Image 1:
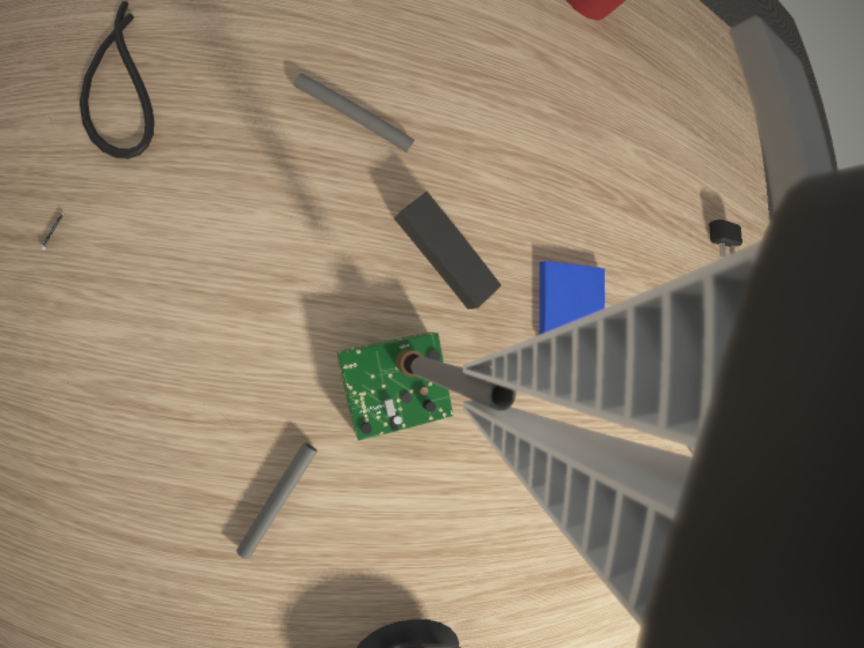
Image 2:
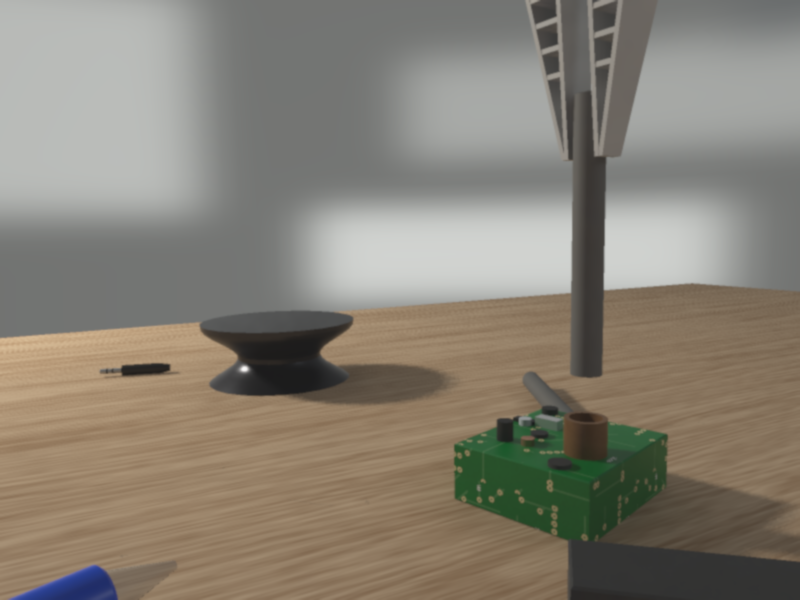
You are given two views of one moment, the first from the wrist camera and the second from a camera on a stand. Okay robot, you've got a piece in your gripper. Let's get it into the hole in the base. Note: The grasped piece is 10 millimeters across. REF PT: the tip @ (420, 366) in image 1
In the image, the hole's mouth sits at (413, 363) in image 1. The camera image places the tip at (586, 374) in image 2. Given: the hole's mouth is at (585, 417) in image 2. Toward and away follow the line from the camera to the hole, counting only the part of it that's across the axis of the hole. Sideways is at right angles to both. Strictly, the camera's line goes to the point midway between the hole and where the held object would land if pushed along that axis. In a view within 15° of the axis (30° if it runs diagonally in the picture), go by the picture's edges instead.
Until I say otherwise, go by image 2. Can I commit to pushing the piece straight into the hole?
Yes. It's lined up and straight, so push it straight in.
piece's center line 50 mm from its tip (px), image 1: (457, 379)
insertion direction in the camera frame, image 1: [-0.31, 0.00, 0.95]
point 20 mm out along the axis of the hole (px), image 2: (586, 357)
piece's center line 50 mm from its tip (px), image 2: (588, 218)
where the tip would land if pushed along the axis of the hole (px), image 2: (585, 417)
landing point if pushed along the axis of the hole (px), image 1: (413, 364)
